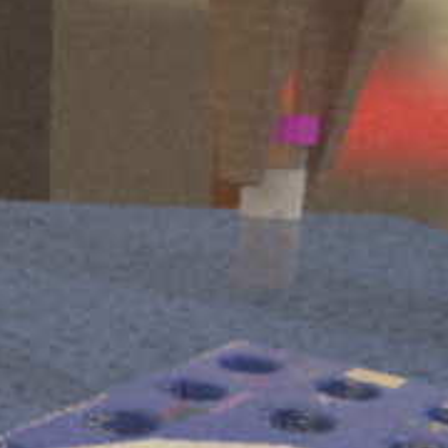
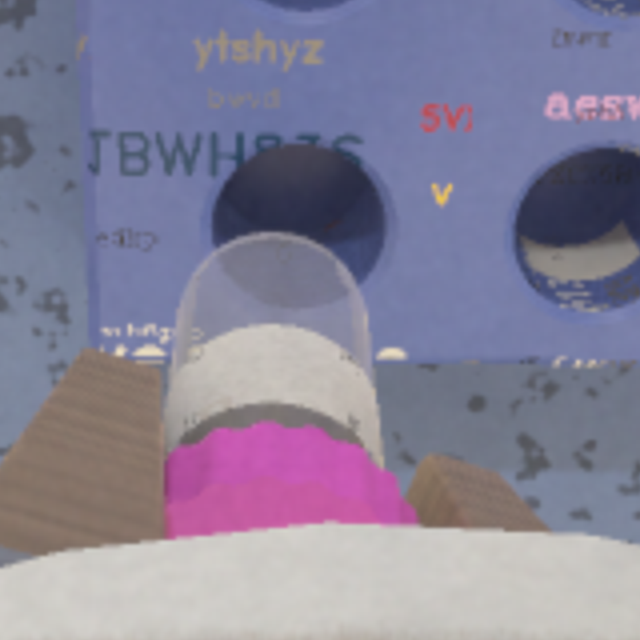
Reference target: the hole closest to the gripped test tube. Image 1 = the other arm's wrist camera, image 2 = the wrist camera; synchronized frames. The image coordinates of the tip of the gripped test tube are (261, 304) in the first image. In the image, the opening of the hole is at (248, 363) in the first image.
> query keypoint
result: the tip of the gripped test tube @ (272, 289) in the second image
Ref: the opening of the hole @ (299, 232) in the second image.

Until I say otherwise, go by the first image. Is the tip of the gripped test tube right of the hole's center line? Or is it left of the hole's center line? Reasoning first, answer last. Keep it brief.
Tip at (261, 304), hole at (248, 363)
Gap along the axis ≈ 17.3 mm
Pushed straight in, it lands at (255, 361)
Its miss has a component of 7.1 px right
Scale that way ≈ 3.4 px/mm
Offset = 7.1 / 3.4 = 2.1 mm
Answer: right
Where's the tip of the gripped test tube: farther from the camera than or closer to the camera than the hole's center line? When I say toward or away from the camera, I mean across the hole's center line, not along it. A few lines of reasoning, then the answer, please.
The first image: tip at (261, 304), hole at (248, 363)
The second image: tip at (272, 289), hole at (299, 232)
Let g be the gap along the axis, d the offset away from the first image's camera, and s the offset to the right in the first image
s ≈ 2.1 mm
In the first image it looks 17.2 mm out along the axis: 0.96 g + 0.29 d = 17.2
In the second image it looks -2.9 mm across the axis (right is positive): -0.94 d - 0.35 s = -2.9
Solving: g = 17.2 mm, d = 2.3 mm
Answer: farther
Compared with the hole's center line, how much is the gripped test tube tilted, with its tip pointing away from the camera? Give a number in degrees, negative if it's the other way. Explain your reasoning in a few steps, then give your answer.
If it were straight, the gripped test tube would be seen about 77° from end-on
It's seen about 79° from end-on
Its back end leans 79 - 77 = 2° farther from the camera, so its tip points closer to the camera
Answer: -2
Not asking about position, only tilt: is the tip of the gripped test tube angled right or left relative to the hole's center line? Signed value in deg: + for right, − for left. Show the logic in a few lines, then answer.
Tip at (261, 304)
50 mm back along its center line: (279, 124)
If it were straight, that would be at (280, 124)
The difference has a component of 1.6 px left
At about 3.72 px/mm, that's 1.6 / 3.72 = 0.4 mm
Its back end leans asin(0.4 / 50) = 0° that way
Answer: 0
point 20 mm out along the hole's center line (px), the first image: (255, 296)
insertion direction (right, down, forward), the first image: [-0.06, 0.94, 0.34]
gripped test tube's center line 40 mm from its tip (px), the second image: (270, 516)
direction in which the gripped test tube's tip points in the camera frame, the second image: [-0.02, -0.48, 0.88]
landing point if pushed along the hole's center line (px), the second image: (269, 224)
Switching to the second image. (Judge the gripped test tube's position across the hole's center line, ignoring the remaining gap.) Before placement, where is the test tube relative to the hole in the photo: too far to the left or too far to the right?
It's too far to the left.
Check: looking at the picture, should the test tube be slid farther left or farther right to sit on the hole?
Farther right
